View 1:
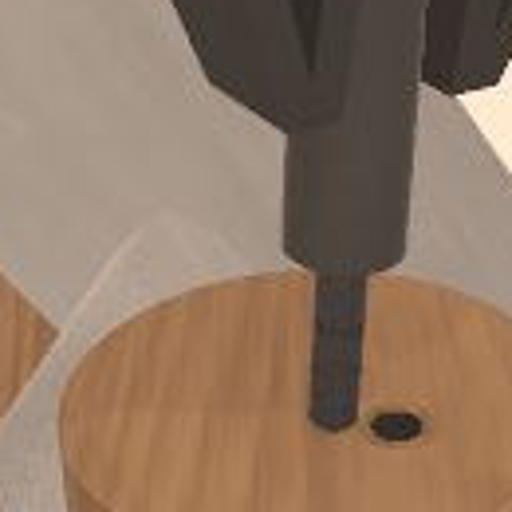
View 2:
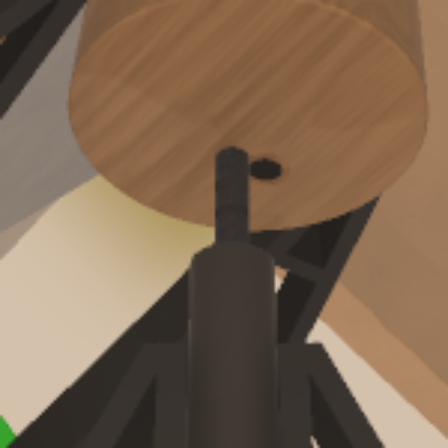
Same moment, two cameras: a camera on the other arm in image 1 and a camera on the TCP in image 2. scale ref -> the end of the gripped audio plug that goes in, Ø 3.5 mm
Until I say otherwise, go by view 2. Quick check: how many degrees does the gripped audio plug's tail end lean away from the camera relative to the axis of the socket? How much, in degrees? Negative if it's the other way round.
3
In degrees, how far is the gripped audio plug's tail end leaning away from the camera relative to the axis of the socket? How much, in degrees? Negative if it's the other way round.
3
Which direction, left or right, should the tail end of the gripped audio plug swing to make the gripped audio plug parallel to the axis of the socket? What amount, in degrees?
Left, 3°
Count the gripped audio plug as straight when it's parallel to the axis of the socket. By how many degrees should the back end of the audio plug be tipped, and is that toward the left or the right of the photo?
3°, toward the left.
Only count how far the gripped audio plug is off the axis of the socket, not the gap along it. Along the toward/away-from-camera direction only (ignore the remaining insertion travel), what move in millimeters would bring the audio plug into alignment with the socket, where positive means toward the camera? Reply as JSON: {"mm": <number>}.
{"mm": -2.7}
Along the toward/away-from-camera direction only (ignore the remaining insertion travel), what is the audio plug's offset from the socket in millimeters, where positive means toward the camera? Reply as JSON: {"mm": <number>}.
{"mm": 2.7}
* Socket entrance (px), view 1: (397, 426)
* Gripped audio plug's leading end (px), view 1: (332, 422)
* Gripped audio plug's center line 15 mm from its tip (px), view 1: (344, 231)
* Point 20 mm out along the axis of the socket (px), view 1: (395, 162)
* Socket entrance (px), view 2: (265, 169)
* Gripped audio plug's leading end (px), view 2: (232, 153)
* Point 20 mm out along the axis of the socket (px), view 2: (259, 324)
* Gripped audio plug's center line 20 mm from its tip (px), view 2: (232, 316)
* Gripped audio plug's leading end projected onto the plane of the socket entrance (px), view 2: (232, 151)
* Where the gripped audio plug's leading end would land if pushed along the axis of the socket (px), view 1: (332, 425)
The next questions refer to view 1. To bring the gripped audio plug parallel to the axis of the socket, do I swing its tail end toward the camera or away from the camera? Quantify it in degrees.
Away, 1°
